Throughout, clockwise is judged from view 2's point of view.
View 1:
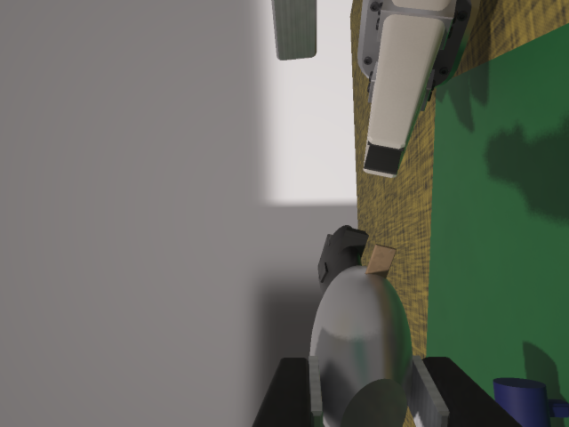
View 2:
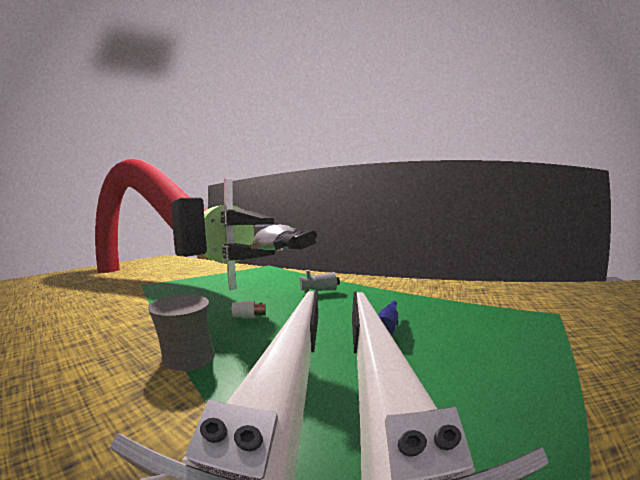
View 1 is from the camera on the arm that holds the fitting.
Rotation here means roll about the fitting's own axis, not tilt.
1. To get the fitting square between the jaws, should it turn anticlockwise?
No
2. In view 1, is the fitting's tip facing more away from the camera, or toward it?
Away
